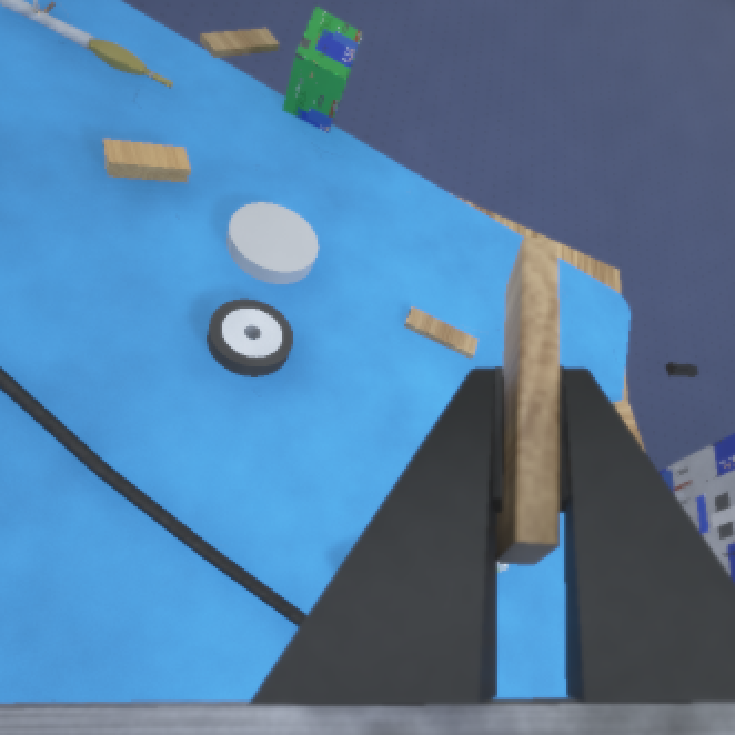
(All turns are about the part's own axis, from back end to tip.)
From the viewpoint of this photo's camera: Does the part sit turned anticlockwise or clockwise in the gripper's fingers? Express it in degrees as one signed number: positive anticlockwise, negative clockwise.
-14
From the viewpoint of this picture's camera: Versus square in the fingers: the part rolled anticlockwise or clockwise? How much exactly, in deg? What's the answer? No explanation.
14 degrees clockwise
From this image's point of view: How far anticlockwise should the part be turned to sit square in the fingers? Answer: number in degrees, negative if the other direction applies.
14
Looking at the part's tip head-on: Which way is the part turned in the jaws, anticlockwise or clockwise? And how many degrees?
14 degrees anticlockwise
